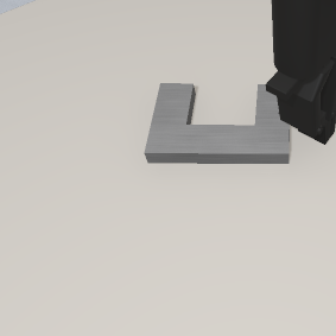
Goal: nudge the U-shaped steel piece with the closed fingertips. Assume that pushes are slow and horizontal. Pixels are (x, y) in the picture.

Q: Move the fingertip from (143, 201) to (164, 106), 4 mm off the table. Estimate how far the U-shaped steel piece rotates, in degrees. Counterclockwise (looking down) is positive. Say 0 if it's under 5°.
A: -42
